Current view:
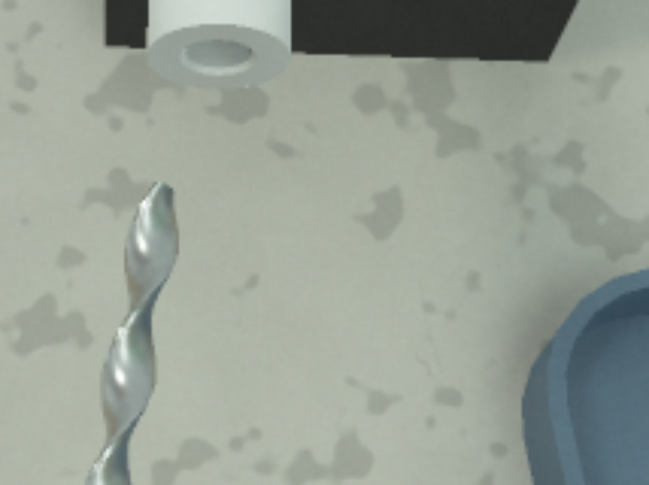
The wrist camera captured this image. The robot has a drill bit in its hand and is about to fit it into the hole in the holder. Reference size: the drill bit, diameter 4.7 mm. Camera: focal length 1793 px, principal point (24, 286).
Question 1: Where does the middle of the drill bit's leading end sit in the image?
(162, 190)
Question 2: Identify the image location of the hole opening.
(218, 57)
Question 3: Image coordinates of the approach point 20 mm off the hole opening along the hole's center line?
(211, 280)
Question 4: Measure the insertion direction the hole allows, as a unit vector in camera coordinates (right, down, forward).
[0.06, -0.94, 0.33]
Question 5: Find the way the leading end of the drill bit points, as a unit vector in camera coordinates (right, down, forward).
[0.19, -0.95, 0.26]
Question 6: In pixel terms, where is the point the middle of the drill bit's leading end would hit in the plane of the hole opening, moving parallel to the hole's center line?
(166, 99)
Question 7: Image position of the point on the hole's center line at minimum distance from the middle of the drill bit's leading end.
(215, 153)
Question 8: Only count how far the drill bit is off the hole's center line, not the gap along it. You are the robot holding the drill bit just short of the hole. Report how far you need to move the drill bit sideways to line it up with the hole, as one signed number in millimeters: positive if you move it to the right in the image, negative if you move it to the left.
+4.4 mm
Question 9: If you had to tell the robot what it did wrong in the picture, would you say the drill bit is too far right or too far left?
I'd say it's too far left.
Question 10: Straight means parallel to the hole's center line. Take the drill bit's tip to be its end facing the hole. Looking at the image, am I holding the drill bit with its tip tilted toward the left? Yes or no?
No
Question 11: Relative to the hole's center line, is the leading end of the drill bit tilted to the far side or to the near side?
near side
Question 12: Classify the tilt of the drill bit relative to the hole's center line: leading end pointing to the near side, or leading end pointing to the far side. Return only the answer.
near side
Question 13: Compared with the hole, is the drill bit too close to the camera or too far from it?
Too far
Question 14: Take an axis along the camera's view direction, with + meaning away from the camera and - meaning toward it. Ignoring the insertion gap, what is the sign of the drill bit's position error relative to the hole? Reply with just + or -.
+
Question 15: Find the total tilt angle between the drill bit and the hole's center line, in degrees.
8
